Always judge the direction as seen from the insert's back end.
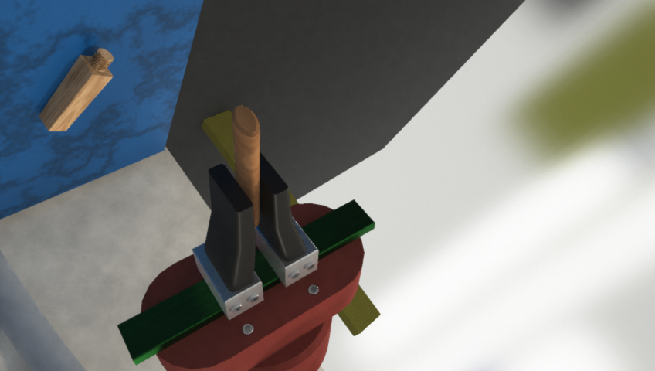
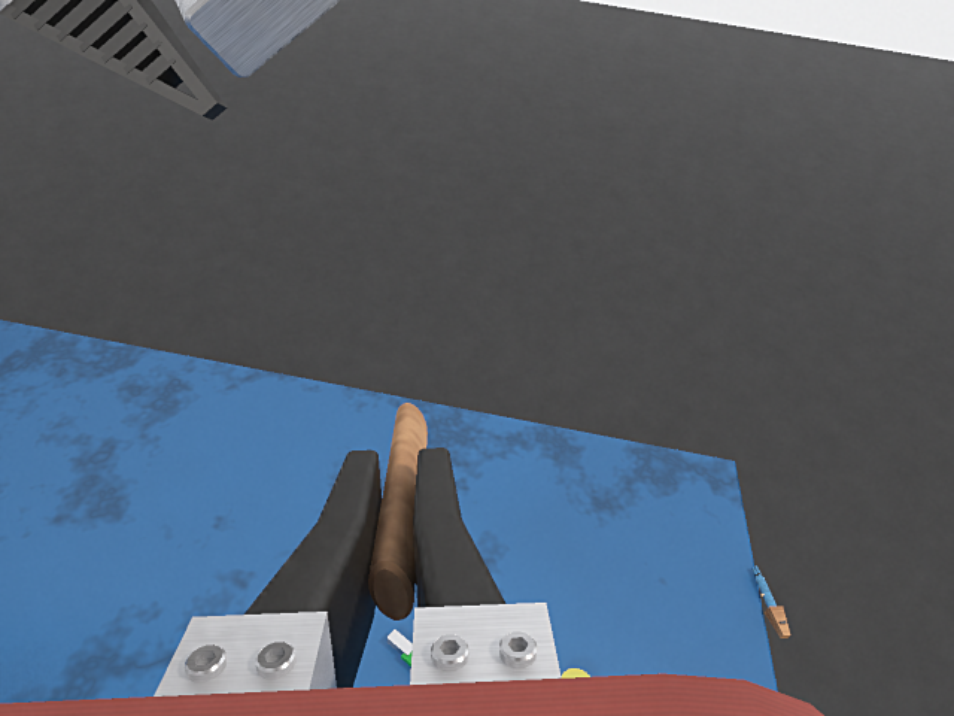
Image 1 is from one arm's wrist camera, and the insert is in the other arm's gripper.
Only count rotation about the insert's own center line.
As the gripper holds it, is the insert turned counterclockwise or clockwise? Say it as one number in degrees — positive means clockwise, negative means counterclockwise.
-8
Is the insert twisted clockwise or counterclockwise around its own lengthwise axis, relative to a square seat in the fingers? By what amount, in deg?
counterclockwise, 8 degrees
